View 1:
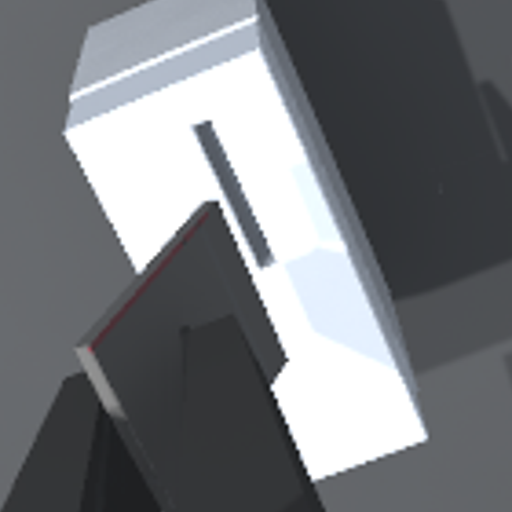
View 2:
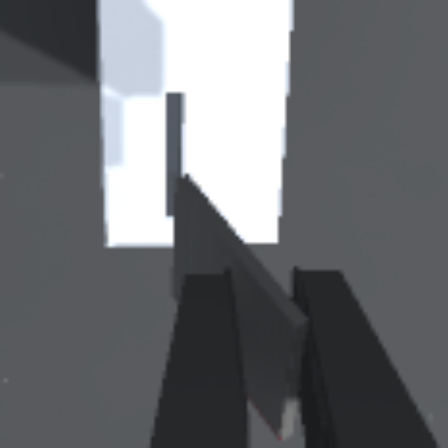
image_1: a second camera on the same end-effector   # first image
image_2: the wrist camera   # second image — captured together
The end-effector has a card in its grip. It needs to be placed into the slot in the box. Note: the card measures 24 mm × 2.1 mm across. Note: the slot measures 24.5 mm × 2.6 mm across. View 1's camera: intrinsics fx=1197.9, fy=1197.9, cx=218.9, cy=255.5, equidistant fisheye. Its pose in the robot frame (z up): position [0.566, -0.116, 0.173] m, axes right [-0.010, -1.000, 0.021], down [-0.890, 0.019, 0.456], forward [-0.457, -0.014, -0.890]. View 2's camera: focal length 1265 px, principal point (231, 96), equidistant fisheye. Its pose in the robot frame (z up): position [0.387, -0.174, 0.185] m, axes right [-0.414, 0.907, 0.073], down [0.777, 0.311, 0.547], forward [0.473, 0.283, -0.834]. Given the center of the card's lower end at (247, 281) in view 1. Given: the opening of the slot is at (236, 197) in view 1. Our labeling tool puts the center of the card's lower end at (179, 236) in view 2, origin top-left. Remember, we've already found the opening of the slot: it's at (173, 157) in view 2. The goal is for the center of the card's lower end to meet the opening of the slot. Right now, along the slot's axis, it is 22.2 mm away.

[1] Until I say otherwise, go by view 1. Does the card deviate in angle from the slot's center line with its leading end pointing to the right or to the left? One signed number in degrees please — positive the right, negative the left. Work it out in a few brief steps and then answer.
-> Leading end at (247, 281)
30 mm back along its center line: (137, 428)
If it were straight, that would be at (259, 419)
The difference has a component of 124.4 px to the left
At about 9.47 px/mm, that's 124.4 / 9.47 = 13.1 mm
Its tail end leans asin(13.1 / 30) = 26° that way, so its leading end points to the right
So: 26

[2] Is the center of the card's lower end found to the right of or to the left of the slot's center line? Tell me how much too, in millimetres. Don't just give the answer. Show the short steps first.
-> Leading end at (247, 281), slot at (236, 197)
Gap along the axis ≈ 22.2 mm
Pushed straight in, it lands at (241, 207)
Its miss has a component of 3.8 px to the right
Scale that way ≈ 7.06 px/mm
Offset = 3.8 / 7.06 = 0.5 mm
So: Right, 0.5 mm

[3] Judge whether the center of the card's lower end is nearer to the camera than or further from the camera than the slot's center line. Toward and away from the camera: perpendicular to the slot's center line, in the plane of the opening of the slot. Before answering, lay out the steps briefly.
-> View 1: leading end at (247, 281), slot at (236, 197)
View 2: leading end at (179, 236), slot at (173, 157)
Let g be the gap along the axis, d the offset away from view 1's camera, and s the offset to the right in view 1
s ≈ 0.5 mm
In view 1 it looks 10.6 mm out along the axis: 0.41 g + 0.91 d = 10.6
In view 2 it looks 11.7 mm out along the axis: 0.59 g - 0.75 d - 0.3 s = 11.7
Solving: g = 22.2 mm, d = 1.7 mm
So: Further

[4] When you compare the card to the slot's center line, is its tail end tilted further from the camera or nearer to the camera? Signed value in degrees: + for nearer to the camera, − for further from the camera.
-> -5

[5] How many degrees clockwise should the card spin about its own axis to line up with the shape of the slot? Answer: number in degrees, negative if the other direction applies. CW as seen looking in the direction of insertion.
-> 0
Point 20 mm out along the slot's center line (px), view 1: (241, 263)
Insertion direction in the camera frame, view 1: [-0.02, -0.46, 0.89]
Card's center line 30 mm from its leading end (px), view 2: (285, 374)
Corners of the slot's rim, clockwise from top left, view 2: (165, 94), (182, 94), (181, 216), (166, 216)
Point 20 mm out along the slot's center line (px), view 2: (178, 235)
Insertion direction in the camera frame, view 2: [-0.07, -0.55, 0.83]
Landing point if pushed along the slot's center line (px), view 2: (173, 149)

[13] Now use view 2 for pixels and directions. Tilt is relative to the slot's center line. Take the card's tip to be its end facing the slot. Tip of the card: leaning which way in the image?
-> Left

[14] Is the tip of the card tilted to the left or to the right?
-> The tip is tilted to the left.
